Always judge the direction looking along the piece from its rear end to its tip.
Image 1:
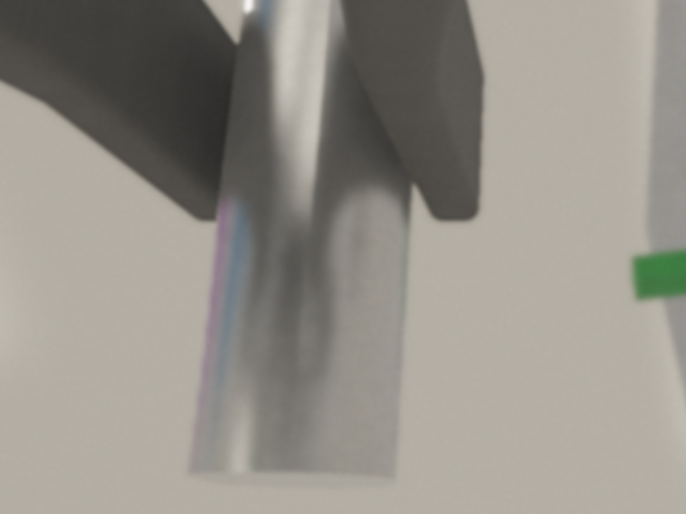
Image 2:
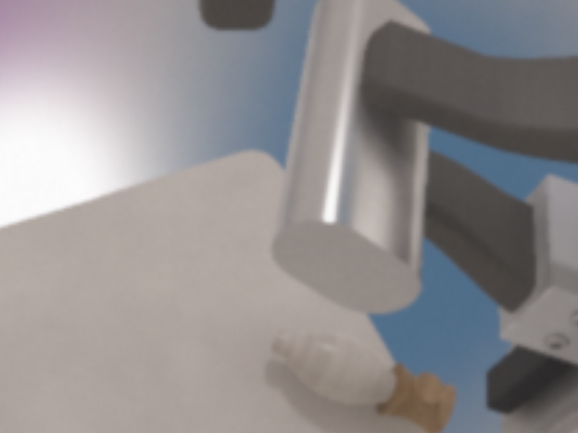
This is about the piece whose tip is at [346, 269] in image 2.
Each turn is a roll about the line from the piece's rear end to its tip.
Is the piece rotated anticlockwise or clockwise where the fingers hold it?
anticlockwise
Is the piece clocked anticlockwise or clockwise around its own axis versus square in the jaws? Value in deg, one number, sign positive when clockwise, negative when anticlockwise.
-19
